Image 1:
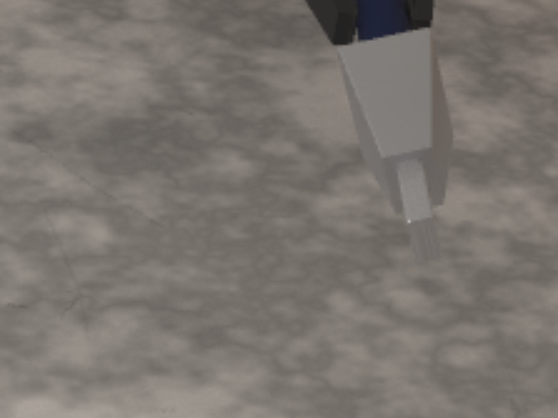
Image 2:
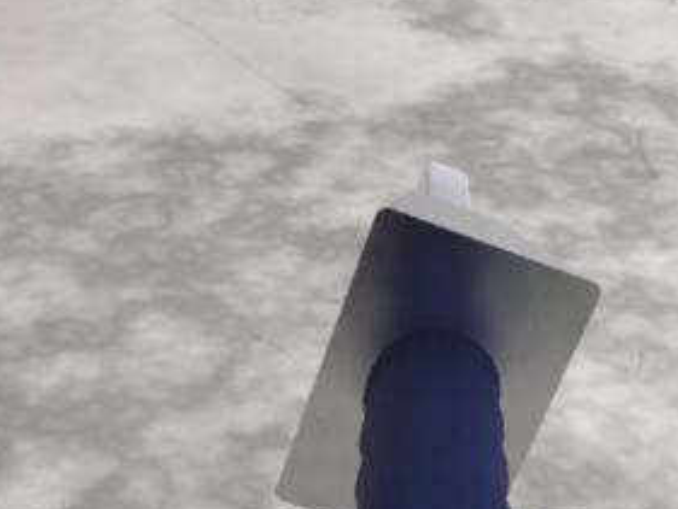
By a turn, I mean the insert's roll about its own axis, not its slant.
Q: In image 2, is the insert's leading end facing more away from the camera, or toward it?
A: Away
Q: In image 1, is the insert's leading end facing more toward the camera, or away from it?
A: Toward
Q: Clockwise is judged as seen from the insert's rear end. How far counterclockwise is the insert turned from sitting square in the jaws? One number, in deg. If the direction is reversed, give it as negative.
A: -20.6
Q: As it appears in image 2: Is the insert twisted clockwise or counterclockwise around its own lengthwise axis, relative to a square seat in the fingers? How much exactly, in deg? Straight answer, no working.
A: 20.6 degrees clockwise
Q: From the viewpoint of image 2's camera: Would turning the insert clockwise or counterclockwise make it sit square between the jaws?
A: Counterclockwise
